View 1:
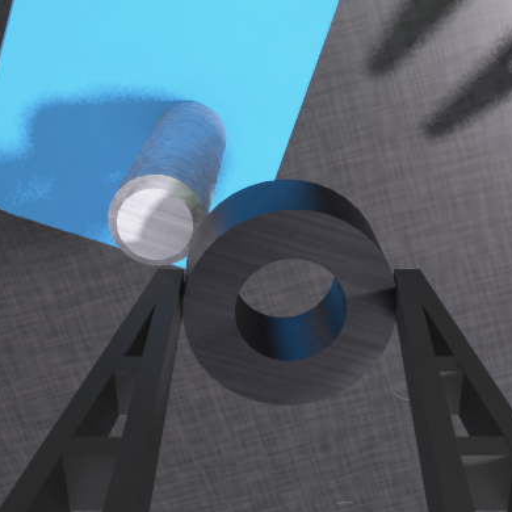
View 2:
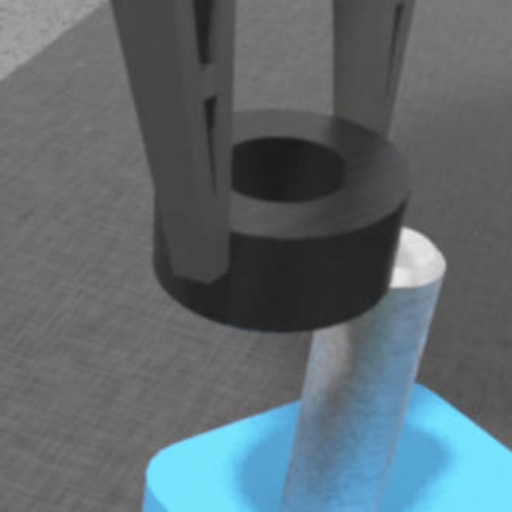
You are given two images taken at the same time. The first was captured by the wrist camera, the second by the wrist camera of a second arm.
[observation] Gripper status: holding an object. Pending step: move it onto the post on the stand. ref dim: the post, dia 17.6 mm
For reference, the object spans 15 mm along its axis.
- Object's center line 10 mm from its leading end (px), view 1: (288, 296)
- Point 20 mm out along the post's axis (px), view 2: (419, 123)
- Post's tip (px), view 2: (390, 246)
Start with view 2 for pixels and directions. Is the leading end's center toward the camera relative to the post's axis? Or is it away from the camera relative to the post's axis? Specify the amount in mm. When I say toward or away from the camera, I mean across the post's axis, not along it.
Toward, 17.5 mm
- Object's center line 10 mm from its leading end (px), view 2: (277, 202)
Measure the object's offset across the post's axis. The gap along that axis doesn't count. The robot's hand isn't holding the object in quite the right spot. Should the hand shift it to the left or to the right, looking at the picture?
It should shift it to the right.
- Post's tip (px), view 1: (155, 224)
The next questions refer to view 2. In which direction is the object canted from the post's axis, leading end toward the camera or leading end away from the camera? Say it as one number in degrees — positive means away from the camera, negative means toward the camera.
4
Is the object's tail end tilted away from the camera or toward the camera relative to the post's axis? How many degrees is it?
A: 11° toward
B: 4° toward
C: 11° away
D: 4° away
B
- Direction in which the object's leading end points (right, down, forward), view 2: [0.04, 0.72, 0.69]
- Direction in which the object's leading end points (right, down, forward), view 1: [-0.08, -0.29, 0.95]
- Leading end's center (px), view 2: (271, 262)
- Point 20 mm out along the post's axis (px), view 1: (136, 270)
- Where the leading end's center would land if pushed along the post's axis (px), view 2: (267, 285)
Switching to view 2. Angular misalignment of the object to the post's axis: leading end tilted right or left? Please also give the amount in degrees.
Right, 2°
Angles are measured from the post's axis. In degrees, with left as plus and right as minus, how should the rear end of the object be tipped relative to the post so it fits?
-2°
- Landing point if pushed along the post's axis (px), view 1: (284, 262)
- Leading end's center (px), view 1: (284, 271)
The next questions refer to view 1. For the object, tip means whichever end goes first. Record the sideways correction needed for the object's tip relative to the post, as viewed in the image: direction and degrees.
Right, 5°
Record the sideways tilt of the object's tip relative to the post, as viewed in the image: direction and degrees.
Left, 5°
